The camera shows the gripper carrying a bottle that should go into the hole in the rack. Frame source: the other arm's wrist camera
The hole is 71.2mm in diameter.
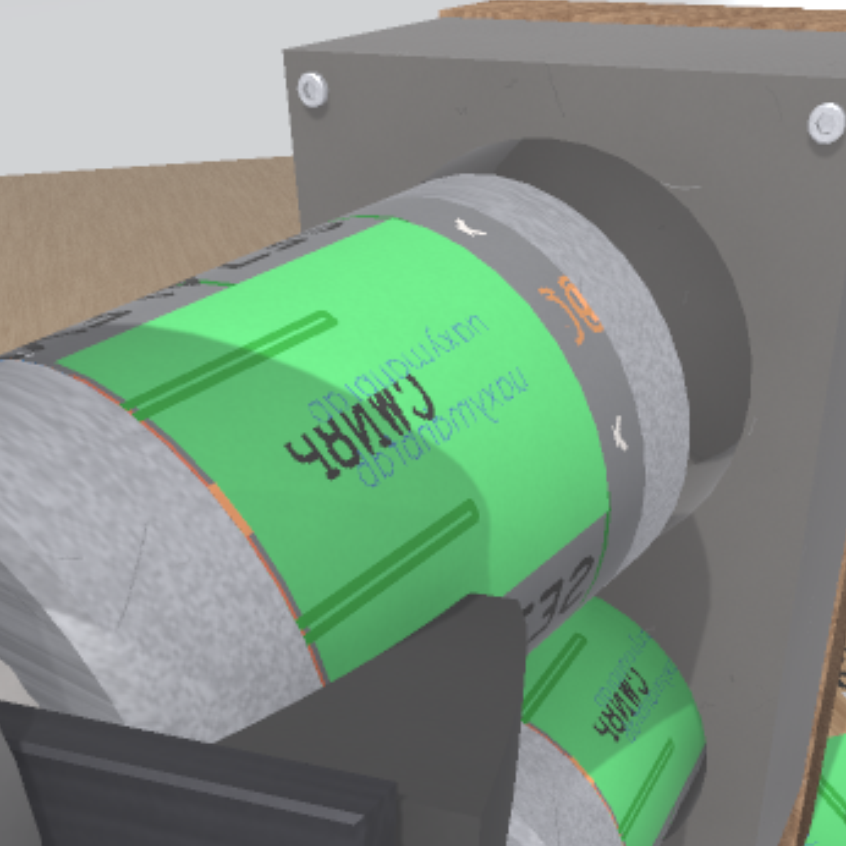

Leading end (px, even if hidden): (511, 391)
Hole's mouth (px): (545, 365)
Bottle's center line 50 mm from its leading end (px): (292, 529)
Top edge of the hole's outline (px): (550, 138)
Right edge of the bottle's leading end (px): (683, 438)
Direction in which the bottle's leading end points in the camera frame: [0.58, -0.53, 0.62]
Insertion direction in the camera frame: [0.42, -0.52, 0.74]
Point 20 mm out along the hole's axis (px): (496, 405)
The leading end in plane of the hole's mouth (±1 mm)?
No
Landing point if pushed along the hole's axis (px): (553, 358)
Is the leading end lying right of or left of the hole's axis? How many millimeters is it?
Right, 1 mm
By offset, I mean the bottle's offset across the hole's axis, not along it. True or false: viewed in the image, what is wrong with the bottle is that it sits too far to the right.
True
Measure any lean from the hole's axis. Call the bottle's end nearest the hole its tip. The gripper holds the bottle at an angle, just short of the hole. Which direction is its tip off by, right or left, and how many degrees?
Right, 11 degrees
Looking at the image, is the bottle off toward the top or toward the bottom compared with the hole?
It's off toward the top of the image.
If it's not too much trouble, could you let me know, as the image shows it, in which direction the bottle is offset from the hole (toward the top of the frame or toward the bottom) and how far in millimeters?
Toward the top of the frame, 2 mm
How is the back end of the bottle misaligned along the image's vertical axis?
Tilted down
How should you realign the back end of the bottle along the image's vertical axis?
Tilt it up
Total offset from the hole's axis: 2 mm
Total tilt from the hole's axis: 12 degrees
